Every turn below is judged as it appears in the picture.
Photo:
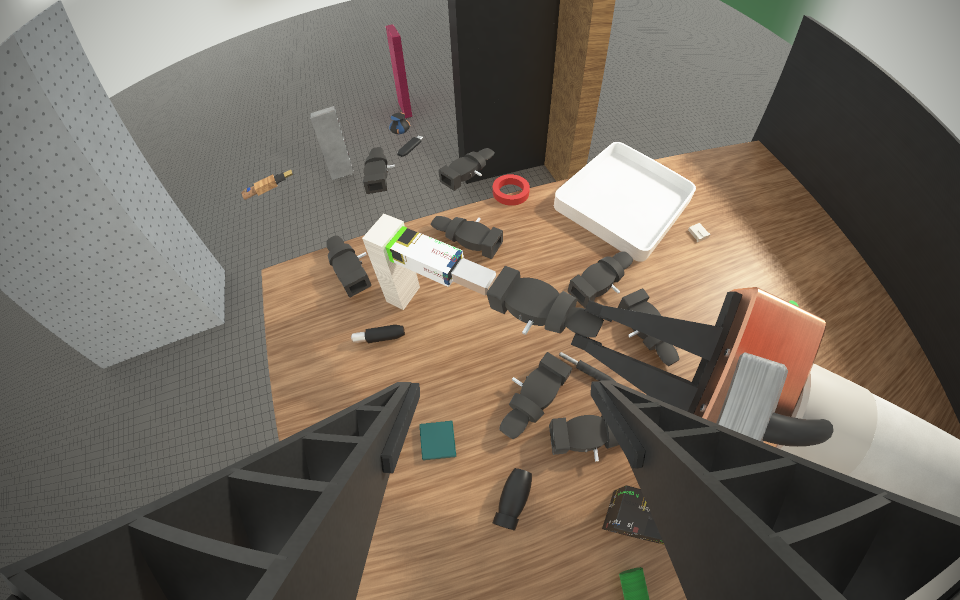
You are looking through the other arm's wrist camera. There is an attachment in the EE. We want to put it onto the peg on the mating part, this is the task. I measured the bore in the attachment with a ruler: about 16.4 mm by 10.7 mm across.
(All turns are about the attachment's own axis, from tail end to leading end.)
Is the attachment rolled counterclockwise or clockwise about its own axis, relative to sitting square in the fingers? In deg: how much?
Clockwise, 31 deg
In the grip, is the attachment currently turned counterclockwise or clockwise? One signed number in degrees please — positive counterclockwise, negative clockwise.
-31
